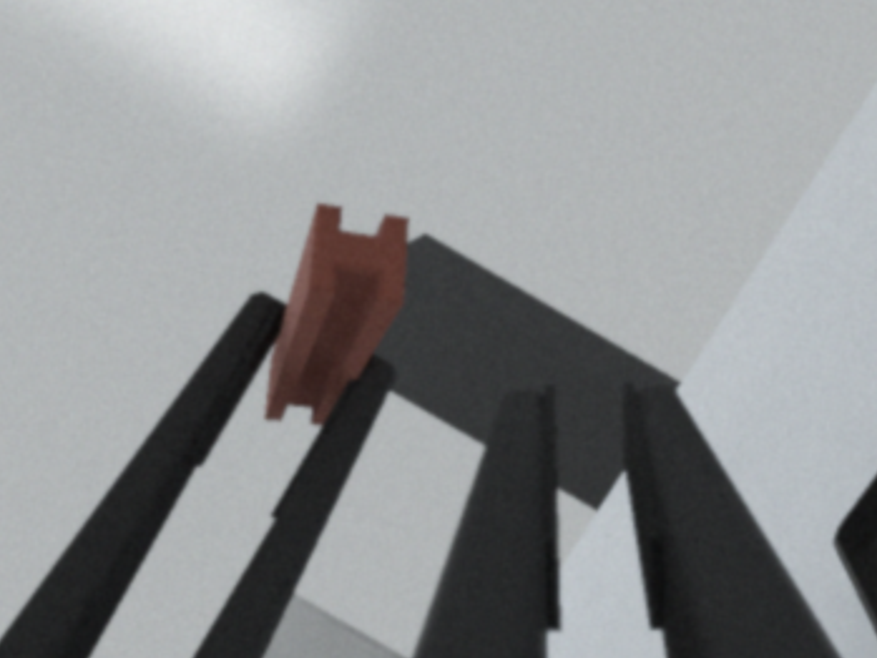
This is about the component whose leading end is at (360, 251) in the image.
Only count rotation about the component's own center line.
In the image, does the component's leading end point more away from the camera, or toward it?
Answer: Toward

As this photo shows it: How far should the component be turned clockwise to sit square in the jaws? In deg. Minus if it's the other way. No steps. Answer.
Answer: 26

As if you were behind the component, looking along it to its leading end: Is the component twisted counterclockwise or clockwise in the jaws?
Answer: Clockwise
